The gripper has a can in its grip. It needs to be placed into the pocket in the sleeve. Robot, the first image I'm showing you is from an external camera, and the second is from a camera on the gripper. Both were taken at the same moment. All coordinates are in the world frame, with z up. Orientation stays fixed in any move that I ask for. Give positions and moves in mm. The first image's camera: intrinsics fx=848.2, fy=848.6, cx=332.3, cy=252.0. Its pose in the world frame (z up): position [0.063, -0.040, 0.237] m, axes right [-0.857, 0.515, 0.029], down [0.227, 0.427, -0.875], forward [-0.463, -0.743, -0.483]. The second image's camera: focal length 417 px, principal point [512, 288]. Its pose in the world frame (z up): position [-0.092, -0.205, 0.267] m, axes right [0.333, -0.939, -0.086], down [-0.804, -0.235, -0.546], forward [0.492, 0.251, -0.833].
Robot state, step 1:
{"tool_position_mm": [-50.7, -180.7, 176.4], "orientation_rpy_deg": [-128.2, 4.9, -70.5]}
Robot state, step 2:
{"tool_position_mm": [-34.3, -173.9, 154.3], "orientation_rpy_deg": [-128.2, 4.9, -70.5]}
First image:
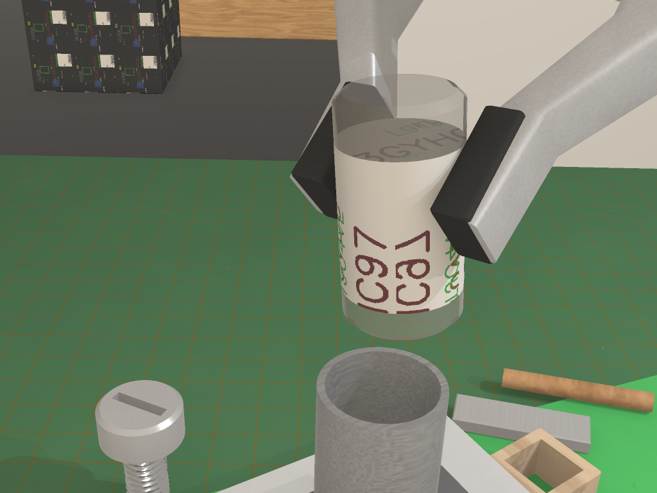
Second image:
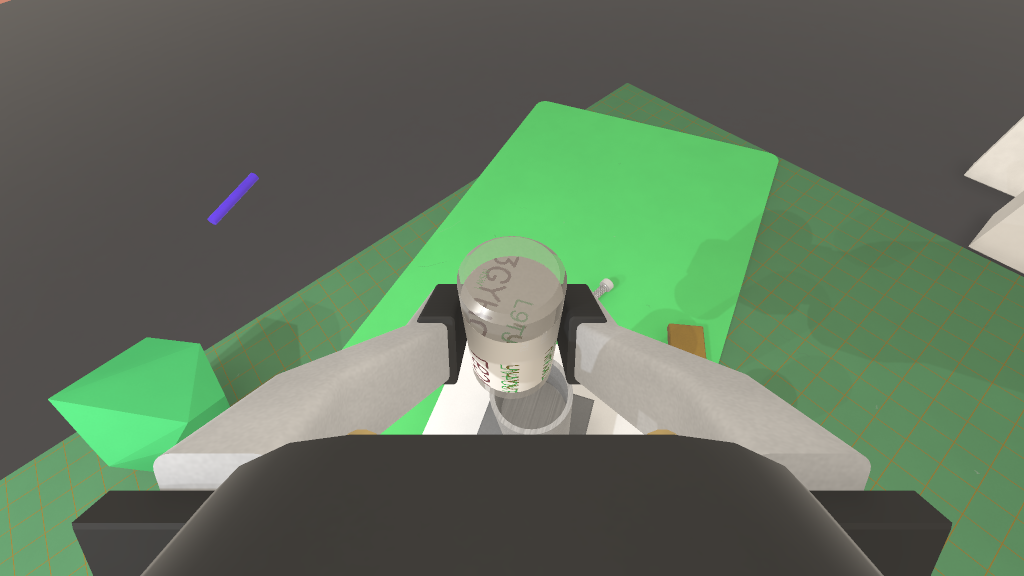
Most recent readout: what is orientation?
[-128.2, 4.9, -70.5]

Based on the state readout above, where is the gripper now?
[-34.3, -173.9, 154.3]

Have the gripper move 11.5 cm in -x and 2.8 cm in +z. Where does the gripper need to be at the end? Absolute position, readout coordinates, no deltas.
[-149.3, -173.9, 182.3]
